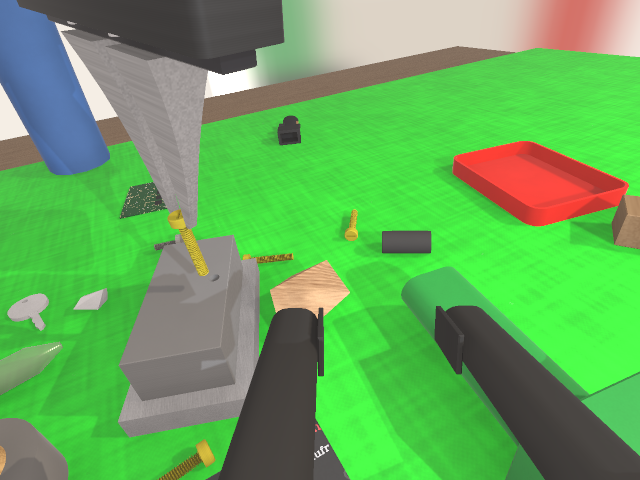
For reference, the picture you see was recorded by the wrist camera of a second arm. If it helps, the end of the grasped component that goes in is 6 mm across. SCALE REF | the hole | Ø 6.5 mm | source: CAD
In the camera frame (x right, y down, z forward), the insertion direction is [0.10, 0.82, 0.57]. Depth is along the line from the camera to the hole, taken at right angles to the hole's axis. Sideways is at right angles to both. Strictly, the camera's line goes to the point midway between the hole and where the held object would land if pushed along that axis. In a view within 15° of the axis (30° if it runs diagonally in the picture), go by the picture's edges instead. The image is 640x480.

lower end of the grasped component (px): (203,272)
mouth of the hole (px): (214,277)
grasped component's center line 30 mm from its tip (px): (185,230)
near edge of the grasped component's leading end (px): (204,275)
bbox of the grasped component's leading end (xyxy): [198, 269, 208, 276]
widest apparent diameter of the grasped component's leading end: 11 px
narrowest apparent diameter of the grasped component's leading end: 6 px
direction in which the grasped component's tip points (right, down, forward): [0.12, 0.78, 0.61]
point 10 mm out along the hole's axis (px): (209,264)
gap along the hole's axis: 12.1 mm
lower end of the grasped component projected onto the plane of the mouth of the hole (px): (209,288)
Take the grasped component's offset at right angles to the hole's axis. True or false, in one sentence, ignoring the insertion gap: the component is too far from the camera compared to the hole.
False, it is not too far from the camera.
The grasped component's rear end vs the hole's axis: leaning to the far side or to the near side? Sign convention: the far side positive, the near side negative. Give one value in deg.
-2.1
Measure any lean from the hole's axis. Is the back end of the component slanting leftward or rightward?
It slants leftward.
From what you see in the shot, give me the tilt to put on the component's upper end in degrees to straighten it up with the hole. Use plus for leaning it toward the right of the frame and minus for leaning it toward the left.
2.4°
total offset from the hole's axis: 9.7 mm
